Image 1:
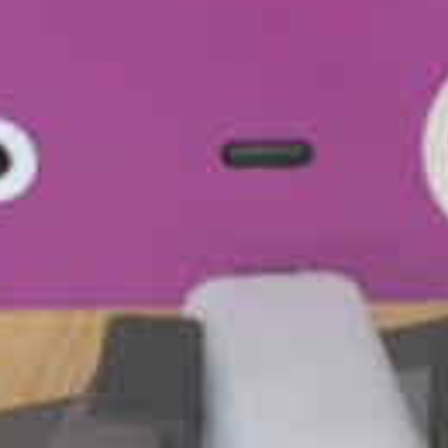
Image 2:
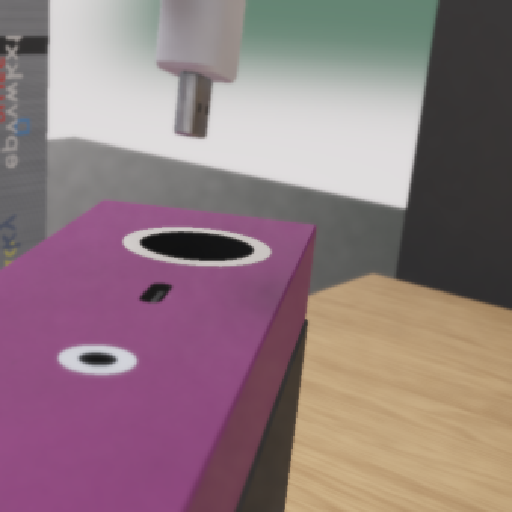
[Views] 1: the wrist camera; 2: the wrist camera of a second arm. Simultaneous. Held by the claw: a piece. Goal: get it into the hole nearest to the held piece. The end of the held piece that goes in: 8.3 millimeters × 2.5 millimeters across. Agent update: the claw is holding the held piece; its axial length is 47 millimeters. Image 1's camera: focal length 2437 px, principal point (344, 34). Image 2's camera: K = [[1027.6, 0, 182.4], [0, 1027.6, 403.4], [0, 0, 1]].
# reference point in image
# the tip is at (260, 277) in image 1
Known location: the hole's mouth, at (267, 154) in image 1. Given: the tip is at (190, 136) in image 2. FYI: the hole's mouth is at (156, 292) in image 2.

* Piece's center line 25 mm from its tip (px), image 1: (307, 421)
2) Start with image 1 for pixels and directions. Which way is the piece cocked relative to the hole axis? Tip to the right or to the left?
Left
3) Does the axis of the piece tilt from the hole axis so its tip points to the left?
Yes
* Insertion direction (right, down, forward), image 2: [-0.07, 0.92, 0.39]
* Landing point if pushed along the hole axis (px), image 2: (179, 295)
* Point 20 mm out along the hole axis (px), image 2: (166, 130)
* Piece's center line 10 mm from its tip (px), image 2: (199, 48)
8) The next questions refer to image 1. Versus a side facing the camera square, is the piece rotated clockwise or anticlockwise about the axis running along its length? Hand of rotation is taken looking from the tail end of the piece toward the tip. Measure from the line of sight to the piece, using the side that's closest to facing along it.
Clockwise
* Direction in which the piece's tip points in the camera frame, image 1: [-0.17, -0.34, 0.93]
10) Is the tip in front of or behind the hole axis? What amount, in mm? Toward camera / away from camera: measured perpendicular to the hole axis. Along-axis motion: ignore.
Behind, 2.9 mm
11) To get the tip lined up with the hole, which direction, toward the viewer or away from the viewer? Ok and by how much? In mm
Toward, 2.9 mm
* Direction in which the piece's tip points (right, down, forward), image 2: [-0.11, 0.97, 0.22]
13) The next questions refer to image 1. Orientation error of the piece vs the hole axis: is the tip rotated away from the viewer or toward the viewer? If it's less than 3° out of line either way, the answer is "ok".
ok
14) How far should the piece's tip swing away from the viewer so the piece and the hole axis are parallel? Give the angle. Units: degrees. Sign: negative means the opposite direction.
-1
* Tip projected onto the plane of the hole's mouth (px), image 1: (269, 183)
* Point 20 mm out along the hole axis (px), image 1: (257, 248)
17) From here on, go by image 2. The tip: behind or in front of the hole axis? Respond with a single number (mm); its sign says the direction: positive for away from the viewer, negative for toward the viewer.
-0.5
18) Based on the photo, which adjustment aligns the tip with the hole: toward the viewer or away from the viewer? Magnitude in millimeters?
Away, 0.5 mm
